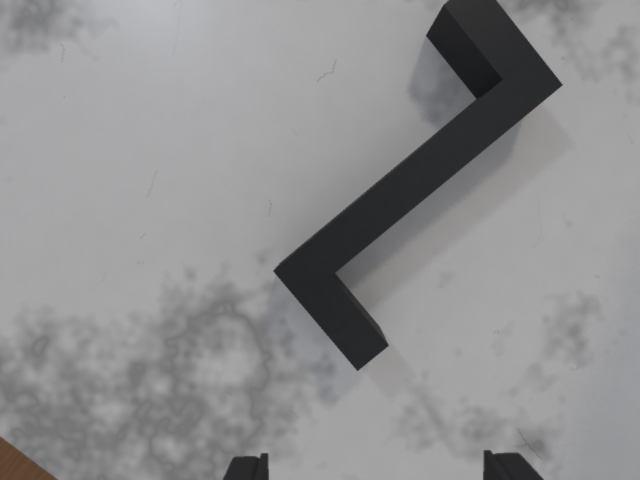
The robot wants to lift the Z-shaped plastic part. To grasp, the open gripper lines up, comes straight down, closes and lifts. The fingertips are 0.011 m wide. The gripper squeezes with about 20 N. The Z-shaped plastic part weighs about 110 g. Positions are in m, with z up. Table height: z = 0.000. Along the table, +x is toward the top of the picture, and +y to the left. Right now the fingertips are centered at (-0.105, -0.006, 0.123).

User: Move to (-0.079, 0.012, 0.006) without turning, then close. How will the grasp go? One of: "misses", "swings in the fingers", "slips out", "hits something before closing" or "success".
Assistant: success

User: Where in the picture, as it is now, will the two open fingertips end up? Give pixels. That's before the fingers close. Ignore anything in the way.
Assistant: (261, 275) and (356, 274)

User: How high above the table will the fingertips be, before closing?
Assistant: 0.006 m

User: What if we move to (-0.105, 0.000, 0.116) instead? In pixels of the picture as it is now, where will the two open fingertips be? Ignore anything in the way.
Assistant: (247, 456) and (445, 454)

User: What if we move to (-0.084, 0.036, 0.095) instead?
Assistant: (132, 338) and (296, 335)

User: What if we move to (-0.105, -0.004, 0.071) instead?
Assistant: (280, 382) and (418, 379)

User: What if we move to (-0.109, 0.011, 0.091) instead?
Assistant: (224, 419) and (381, 416)

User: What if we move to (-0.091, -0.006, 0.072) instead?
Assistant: (286, 339) and (425, 337)

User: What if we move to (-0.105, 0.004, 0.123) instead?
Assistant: (223, 475) and (436, 472)
